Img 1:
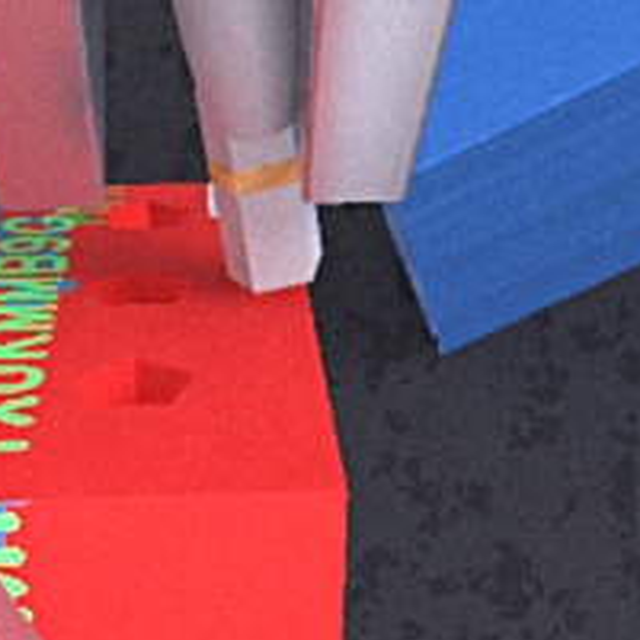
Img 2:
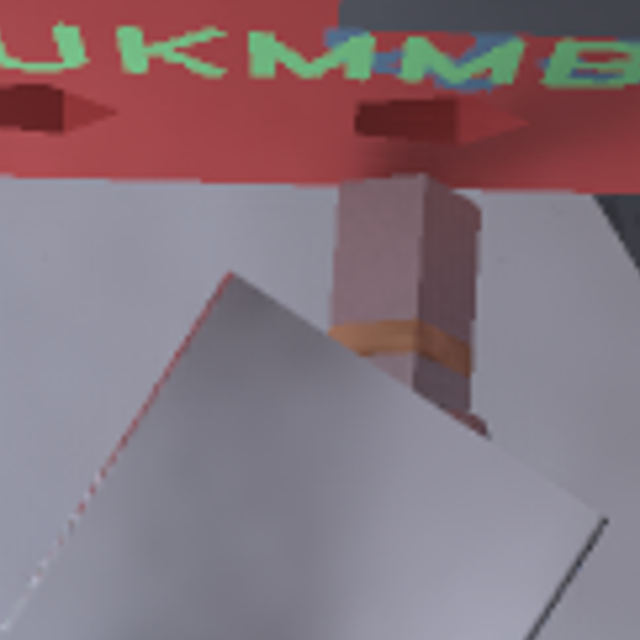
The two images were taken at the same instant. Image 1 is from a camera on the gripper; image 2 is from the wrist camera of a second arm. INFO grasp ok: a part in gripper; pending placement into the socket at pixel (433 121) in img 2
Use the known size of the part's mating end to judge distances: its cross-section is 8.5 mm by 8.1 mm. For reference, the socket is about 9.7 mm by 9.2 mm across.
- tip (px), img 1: (277, 273)
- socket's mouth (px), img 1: (140, 288)
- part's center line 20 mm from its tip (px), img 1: (239, 25)
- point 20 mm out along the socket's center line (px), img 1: (126, 38)
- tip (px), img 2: (404, 201)
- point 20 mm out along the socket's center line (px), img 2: (425, 505)
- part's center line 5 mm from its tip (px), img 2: (399, 285)
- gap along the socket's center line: 1 mm
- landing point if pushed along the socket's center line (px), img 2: (404, 177)
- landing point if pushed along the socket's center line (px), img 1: (277, 288)
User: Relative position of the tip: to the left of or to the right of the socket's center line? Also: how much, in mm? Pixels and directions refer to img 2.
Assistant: left, 2 mm
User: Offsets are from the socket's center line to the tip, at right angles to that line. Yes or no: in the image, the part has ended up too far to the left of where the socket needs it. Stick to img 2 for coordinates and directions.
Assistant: Yes
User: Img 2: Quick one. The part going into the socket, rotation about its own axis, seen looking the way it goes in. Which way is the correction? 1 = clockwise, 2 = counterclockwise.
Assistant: 1
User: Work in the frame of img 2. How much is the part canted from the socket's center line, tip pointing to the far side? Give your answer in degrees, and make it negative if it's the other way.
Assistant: 9.1
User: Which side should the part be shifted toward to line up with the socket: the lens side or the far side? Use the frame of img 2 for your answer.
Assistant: the lens side
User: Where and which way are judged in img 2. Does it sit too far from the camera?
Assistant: Yes.
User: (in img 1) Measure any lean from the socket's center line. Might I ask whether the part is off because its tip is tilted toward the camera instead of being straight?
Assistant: No
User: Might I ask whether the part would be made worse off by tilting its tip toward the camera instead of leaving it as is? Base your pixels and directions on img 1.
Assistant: No
